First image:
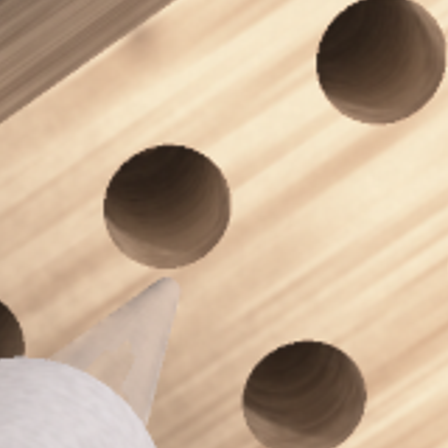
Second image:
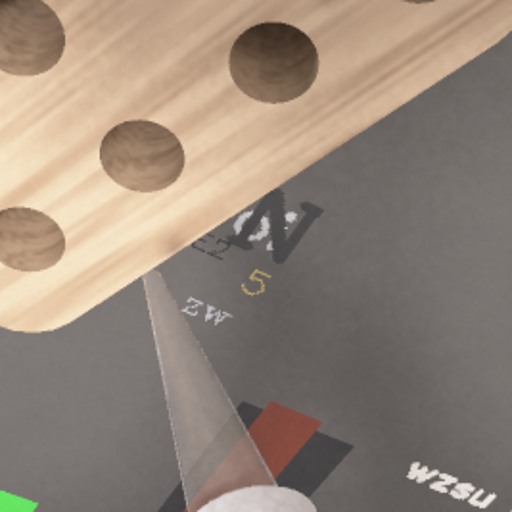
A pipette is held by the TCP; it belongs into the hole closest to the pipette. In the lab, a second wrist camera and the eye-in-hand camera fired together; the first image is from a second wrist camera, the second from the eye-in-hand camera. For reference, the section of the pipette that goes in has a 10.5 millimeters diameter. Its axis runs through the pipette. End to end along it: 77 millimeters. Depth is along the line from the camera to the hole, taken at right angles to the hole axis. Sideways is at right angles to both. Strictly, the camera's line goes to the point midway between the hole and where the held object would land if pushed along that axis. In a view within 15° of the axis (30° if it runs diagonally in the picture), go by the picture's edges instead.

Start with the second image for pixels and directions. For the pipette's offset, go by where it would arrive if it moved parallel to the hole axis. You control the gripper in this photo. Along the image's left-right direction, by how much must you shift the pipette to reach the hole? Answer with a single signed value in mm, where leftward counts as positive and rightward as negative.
+2.7 mm

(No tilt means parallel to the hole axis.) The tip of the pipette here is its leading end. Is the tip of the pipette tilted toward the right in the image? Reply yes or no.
no

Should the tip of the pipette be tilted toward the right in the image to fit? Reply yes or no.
yes
